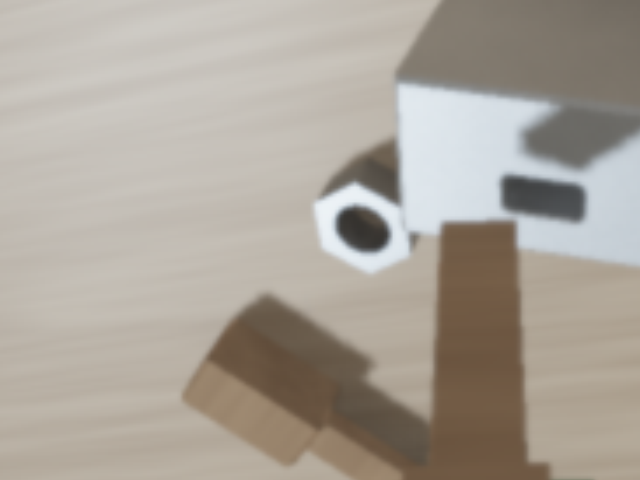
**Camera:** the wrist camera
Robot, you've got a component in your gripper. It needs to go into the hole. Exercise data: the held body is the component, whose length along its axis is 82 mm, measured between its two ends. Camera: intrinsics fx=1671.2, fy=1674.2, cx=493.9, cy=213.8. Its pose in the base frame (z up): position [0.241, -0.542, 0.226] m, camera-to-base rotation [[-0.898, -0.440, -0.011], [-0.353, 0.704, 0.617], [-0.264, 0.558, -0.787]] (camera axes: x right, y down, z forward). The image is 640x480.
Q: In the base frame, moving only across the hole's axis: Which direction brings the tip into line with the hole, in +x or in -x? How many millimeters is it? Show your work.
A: Move right ≈ 5.3 mm, along [-1.00, -0.03, 0.00]
Move away from the camera ≈ -1.3 mm, along [-0.03, 1.00, 0.00]
x: 5.3 × -1.0 + -1.3 × -0.03 = -5.3 mm
Final answer: 5.3 mm -x
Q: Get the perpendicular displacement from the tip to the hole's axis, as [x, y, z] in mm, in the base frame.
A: [-5.3, -1.4, 0.0]
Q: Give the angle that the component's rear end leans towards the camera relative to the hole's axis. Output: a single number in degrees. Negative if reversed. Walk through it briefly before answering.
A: Tip at [479, 235]
30 mm back along its center line: [479, 365]
If it were straight, that would be at [403, 394]
The difference has a component of 47.8 px towards the camera
At about 6.77 px/mm, that's 47.8 / 6.77 = 7.1 mm
Its rear end leans asin(7.1 / 30) = 14° that way, so its tip points away from the camera
Final answer: 14
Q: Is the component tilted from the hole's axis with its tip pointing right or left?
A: Left
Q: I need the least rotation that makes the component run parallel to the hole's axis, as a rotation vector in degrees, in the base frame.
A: [-14, 11, 0]
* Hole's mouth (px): [542, 198]
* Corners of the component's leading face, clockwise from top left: [439, 221], [517, 218], [518, 250], [441, 252]
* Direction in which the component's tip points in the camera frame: [-0.01, -0.45, 0.90]
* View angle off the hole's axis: 37 degrees
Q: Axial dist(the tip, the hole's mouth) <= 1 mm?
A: No
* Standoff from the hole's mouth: 10.6 mm
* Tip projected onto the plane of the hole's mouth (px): [501, 188]
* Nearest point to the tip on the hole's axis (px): [521, 246]
